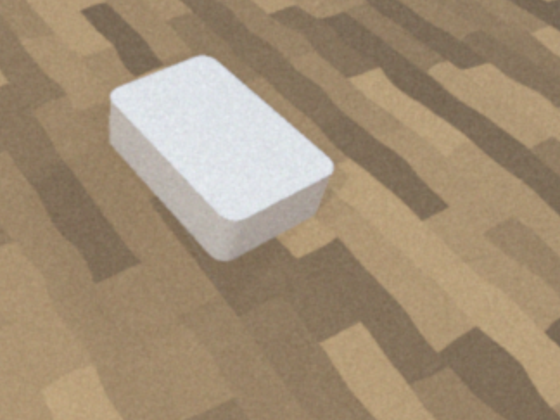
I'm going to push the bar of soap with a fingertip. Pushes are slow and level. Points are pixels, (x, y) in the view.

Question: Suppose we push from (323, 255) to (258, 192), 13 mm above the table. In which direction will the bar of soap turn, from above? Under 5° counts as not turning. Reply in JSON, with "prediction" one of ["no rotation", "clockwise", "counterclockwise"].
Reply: {"prediction": "no rotation"}
